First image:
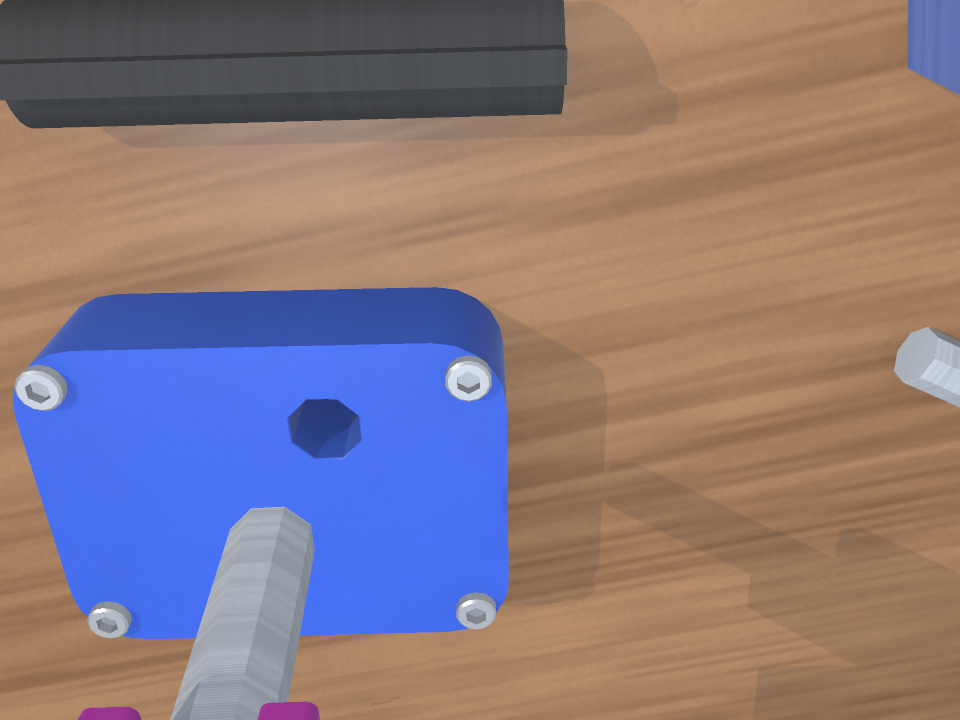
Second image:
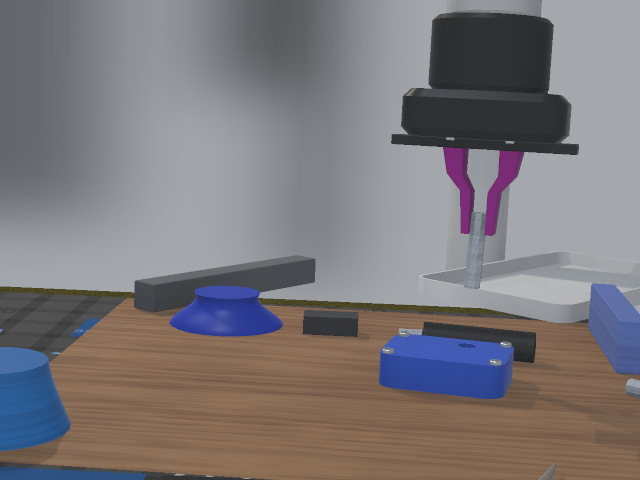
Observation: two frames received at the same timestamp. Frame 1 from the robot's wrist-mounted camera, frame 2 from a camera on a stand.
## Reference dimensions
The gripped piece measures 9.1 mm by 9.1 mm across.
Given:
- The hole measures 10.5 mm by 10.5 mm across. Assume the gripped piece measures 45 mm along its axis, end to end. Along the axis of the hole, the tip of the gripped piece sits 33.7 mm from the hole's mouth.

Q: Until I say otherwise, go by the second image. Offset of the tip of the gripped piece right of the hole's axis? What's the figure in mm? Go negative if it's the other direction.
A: 0.6
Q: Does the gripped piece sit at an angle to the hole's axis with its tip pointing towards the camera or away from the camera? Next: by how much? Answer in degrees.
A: 2° towards
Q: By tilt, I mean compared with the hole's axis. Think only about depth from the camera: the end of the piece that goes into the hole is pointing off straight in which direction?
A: Toward the camera
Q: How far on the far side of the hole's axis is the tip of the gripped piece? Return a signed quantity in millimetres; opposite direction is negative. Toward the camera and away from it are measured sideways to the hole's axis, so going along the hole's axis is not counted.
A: 7.1
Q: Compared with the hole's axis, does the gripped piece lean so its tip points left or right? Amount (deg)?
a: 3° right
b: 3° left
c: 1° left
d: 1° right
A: b
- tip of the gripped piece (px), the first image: [272, 539]
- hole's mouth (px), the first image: [325, 429]
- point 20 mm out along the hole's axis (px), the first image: [303, 513]
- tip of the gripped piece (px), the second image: [471, 287]
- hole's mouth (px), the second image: [467, 345]
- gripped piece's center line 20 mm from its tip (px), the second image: [475, 254]
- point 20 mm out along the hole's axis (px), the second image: [469, 312]
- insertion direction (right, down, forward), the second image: [-0.04, 0.99, 0.15]
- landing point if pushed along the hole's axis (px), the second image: [468, 342]
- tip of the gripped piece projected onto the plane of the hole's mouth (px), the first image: [317, 389]
